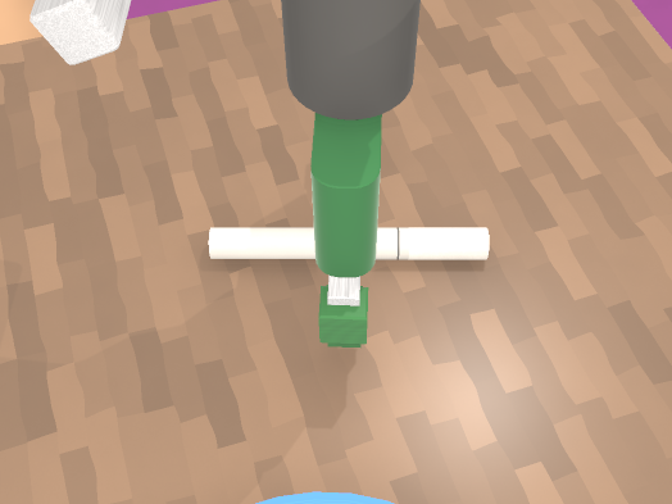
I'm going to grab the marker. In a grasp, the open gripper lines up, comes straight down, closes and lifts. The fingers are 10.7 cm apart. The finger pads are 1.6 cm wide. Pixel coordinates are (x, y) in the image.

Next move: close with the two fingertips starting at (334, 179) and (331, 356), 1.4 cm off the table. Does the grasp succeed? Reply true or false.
false
